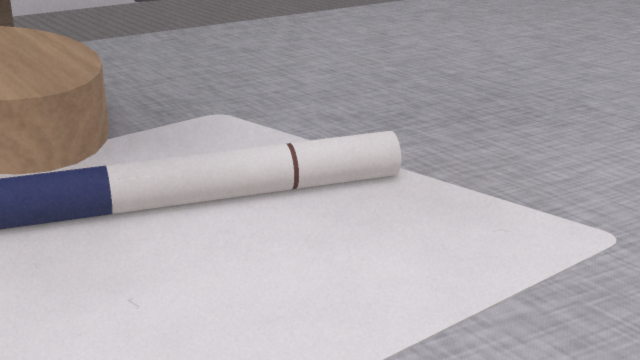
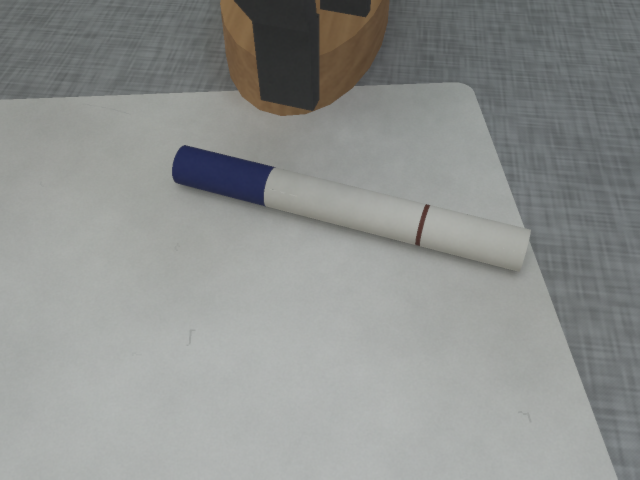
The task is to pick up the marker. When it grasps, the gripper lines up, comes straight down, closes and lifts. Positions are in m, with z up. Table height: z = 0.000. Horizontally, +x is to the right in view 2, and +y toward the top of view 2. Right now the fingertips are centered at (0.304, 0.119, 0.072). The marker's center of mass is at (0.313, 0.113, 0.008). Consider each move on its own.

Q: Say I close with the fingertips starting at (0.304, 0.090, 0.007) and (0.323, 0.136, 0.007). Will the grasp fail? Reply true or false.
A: false

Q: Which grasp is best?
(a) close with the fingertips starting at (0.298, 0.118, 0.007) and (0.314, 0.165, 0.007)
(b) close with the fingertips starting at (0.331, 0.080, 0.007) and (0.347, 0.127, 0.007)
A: (b)

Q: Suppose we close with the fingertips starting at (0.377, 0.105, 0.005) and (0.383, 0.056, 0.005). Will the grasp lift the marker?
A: No.

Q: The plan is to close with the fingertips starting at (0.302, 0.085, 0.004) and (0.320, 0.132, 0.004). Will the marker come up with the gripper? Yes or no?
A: Yes

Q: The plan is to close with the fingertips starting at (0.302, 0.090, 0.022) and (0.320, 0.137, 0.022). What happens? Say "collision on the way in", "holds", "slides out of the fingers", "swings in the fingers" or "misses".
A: misses

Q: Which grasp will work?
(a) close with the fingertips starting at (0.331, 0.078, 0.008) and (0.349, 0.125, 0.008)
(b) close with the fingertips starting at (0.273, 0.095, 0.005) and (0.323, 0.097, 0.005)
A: (a)

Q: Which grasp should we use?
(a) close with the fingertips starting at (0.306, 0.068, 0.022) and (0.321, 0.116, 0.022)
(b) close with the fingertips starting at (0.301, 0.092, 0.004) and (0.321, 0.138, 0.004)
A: (b)

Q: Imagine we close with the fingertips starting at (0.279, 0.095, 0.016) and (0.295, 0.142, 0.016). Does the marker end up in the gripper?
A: No.
